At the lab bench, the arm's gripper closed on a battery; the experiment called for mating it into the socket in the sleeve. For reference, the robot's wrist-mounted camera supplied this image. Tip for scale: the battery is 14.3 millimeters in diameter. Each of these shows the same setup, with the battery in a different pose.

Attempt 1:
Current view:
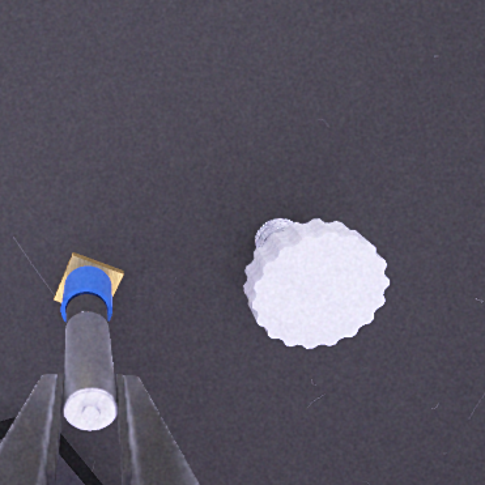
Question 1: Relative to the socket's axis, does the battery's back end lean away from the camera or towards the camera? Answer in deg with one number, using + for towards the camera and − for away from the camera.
0
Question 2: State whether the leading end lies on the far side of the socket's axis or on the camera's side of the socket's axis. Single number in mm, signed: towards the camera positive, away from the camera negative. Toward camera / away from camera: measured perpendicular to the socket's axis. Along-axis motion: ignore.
-0.2
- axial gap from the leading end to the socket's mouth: 0.5 mm

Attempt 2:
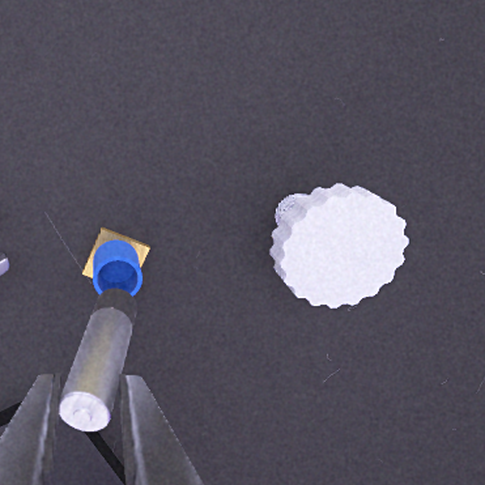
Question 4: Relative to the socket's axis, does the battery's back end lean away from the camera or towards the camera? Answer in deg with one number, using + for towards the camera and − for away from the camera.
-7
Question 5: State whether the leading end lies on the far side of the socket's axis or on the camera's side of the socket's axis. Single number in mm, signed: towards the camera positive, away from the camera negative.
-3.5
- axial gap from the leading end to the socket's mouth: 13.5 mm

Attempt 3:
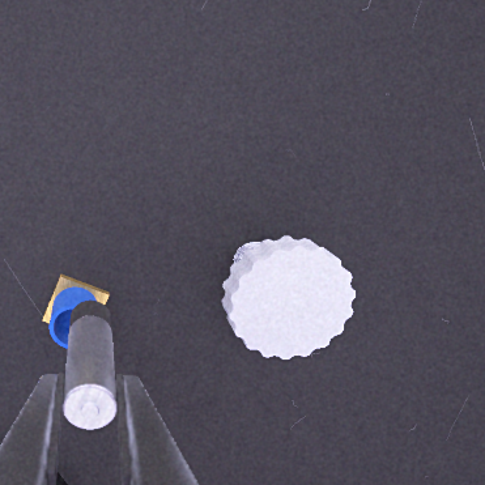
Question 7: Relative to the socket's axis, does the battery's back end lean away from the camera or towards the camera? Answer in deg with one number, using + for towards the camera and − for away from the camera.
-2
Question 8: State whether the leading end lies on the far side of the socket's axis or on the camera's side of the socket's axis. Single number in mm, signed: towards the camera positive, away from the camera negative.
6.5
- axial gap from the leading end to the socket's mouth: 4.6 mm
